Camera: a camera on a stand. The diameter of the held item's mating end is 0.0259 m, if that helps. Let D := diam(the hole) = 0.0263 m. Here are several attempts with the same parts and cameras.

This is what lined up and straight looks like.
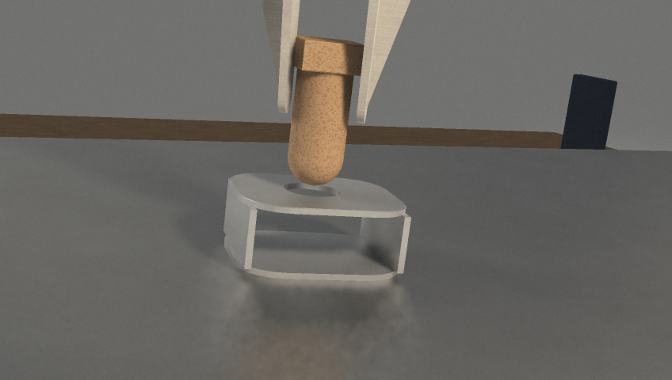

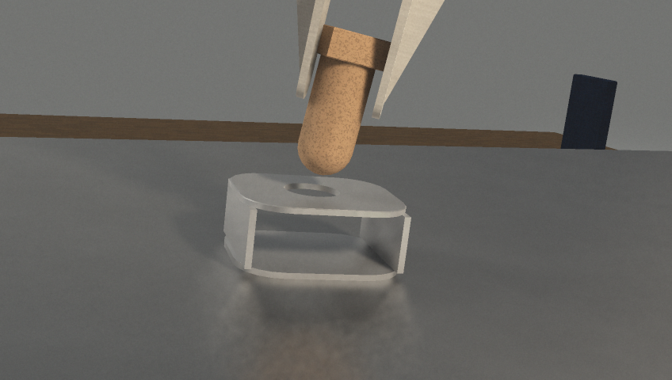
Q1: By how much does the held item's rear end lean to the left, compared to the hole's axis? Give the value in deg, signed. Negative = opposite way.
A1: -8
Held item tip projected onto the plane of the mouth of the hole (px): (316, 190)

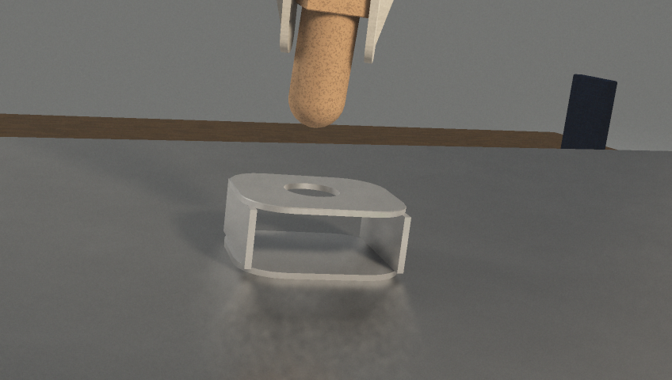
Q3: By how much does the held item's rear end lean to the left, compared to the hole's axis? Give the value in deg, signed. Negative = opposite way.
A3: -3
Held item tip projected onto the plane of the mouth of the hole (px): (305, 189)

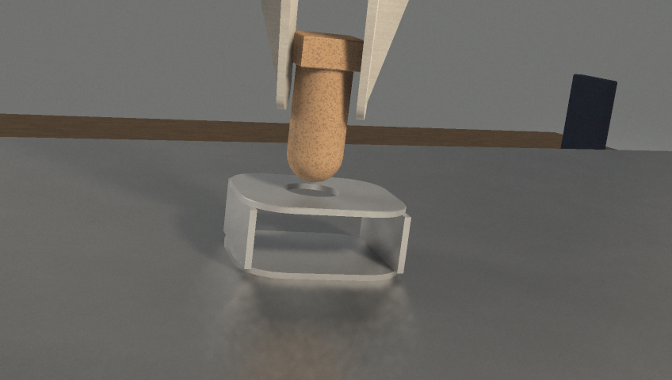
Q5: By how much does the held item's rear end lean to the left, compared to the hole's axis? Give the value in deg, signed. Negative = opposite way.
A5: 0
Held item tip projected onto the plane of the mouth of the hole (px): (310, 191)

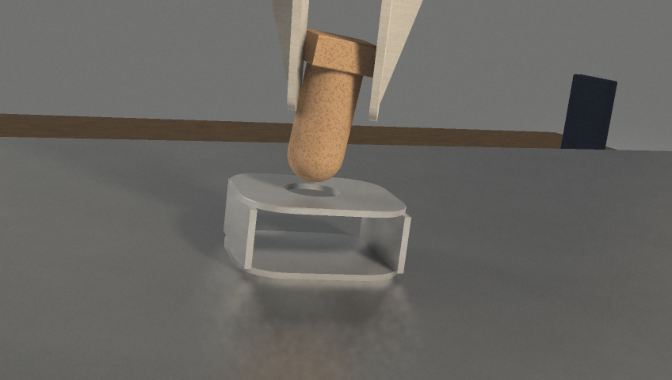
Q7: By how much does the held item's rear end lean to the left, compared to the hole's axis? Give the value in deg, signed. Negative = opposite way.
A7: -6
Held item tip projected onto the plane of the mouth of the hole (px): (308, 191)

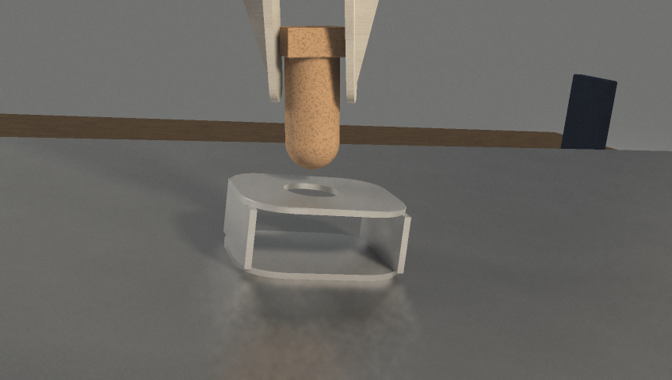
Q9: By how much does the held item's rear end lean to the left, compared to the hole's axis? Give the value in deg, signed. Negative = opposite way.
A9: 7
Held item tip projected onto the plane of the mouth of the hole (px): (310, 183)
